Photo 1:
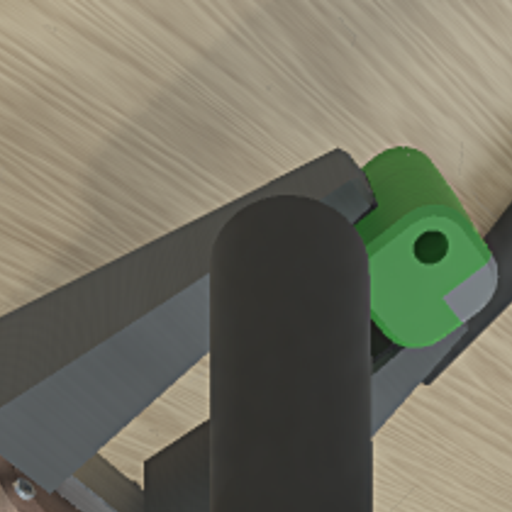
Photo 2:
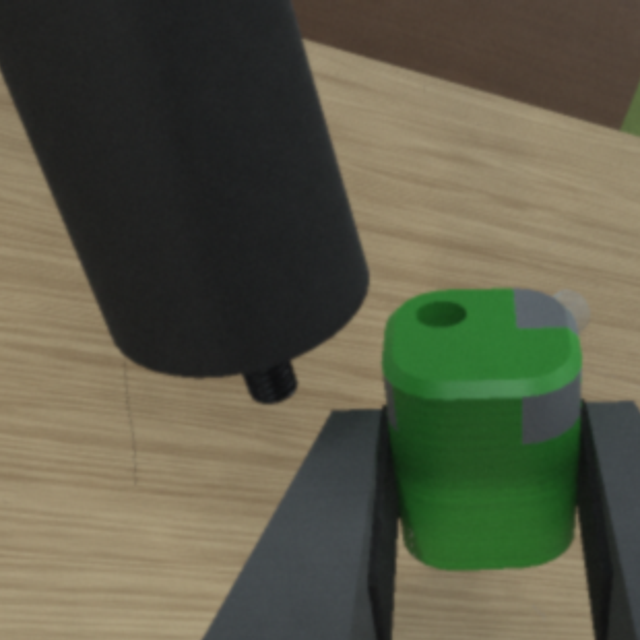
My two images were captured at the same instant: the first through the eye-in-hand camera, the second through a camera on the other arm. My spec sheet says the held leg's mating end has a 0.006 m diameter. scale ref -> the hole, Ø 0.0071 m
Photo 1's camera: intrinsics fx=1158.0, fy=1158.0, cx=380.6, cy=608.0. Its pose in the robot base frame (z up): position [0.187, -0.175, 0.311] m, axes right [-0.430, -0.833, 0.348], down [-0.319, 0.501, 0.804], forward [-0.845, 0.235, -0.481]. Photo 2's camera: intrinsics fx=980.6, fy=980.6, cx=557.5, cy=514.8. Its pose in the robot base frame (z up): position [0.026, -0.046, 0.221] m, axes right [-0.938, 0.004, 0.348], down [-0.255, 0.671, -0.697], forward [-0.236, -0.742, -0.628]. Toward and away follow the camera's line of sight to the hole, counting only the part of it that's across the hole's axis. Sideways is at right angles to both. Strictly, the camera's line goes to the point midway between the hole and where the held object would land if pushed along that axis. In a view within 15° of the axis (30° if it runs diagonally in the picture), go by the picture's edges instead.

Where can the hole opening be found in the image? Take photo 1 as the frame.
[430, 247]
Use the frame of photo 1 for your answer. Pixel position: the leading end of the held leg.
[289, 241]
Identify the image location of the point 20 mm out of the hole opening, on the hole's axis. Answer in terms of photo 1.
[455, 294]
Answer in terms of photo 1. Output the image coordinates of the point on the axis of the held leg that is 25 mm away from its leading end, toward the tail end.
[290, 303]
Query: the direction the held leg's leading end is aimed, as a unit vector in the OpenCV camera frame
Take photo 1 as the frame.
[-0.06, -0.66, 0.75]
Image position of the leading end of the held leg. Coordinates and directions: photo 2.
[274, 389]
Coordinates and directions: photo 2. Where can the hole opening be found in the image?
[441, 314]
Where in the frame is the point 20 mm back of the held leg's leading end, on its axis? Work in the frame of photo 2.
[223, 245]
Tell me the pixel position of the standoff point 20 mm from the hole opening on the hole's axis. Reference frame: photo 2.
[431, 173]
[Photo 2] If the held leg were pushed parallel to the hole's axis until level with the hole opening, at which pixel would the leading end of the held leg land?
[276, 401]
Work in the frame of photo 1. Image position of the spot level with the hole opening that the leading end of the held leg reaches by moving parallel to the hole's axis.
[288, 237]
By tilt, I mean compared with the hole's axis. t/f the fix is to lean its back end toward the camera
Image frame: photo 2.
false
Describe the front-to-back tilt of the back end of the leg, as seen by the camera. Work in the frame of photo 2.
Leaning toward the camera
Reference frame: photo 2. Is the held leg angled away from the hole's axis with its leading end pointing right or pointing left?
Right
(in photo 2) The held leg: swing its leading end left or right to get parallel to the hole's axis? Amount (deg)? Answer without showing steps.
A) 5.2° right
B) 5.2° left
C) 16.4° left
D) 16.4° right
B
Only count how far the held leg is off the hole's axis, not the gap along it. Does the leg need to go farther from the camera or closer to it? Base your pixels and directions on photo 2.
Farther from the camera, by 16.7 mm.
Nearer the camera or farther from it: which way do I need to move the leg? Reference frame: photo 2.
Farther from it.
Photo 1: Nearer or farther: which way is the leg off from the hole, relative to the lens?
Nearer
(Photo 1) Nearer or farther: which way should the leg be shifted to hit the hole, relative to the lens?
Farther
